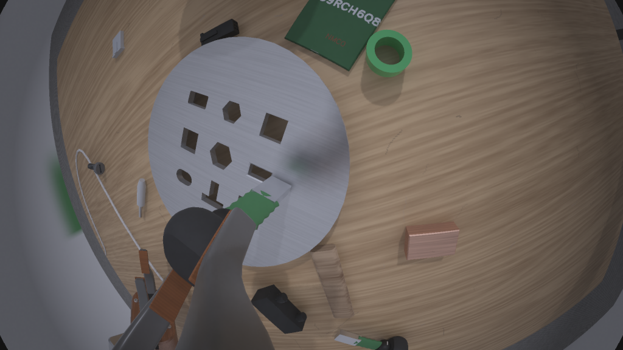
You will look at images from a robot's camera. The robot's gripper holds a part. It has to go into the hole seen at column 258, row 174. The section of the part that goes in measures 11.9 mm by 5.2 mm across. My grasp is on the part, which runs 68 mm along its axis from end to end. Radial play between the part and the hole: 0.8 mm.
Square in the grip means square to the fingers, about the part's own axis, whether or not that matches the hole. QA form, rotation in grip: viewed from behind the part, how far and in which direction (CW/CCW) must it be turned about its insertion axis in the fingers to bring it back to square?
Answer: 27.8° CW
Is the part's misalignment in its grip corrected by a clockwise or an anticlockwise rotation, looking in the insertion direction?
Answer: Clockwise
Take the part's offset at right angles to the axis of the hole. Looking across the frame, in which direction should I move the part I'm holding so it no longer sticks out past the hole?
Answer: To the left.
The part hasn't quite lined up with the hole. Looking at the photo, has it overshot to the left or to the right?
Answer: It has overshot to the right.
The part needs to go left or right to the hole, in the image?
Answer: Left
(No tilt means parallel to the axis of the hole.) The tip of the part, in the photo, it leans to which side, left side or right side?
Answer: right
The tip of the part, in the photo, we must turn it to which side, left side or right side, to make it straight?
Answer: left
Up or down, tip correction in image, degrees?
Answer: Down 2.3°
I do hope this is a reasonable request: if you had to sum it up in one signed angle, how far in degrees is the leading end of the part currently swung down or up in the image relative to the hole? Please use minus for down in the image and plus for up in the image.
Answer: +2.3°
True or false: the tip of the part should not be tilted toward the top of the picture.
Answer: True
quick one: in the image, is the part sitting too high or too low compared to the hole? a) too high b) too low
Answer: b
